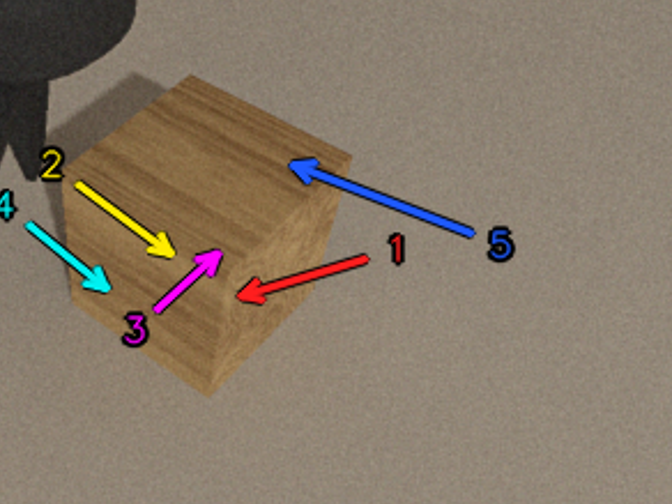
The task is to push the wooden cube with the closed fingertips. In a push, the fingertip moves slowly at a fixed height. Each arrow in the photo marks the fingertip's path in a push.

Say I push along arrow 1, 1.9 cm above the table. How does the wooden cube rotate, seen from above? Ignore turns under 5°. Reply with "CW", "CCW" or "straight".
CW
